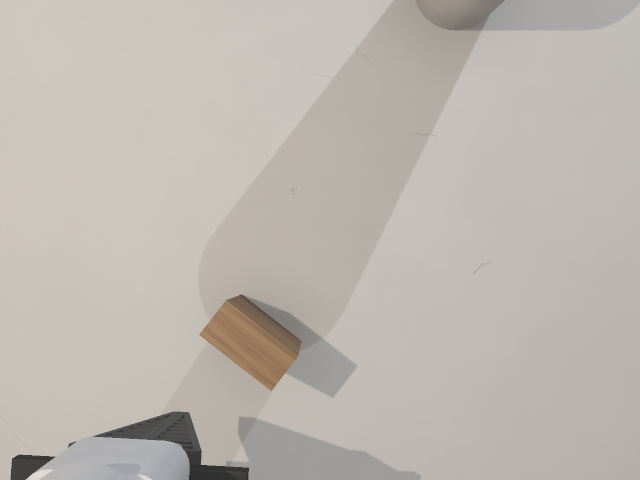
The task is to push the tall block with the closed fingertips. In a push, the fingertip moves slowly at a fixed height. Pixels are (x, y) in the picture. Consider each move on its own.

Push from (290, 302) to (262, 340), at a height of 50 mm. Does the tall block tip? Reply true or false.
true

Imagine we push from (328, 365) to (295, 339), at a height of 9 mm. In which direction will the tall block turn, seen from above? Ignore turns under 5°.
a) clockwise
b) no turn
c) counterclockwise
c

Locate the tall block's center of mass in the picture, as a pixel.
(255, 338)
